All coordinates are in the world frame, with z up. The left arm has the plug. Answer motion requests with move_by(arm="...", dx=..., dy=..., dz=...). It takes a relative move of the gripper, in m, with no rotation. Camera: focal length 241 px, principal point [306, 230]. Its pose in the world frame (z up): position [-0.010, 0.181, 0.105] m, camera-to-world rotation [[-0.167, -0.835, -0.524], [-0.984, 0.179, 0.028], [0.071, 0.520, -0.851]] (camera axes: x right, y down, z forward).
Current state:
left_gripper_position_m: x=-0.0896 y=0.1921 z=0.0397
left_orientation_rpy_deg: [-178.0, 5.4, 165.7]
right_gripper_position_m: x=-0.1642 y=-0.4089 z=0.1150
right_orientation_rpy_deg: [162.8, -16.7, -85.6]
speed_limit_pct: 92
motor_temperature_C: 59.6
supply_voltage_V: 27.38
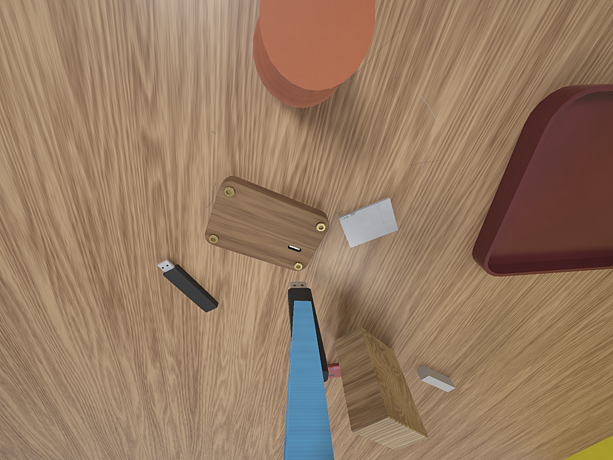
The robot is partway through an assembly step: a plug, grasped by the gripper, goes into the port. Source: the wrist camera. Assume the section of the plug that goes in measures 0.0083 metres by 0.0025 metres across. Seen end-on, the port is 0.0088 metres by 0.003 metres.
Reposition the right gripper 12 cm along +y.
move_by(arm="right", dx=0.0000, dy=0.1200, dz=0.0000)

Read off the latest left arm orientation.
[-178.0, 5.4, 165.7]
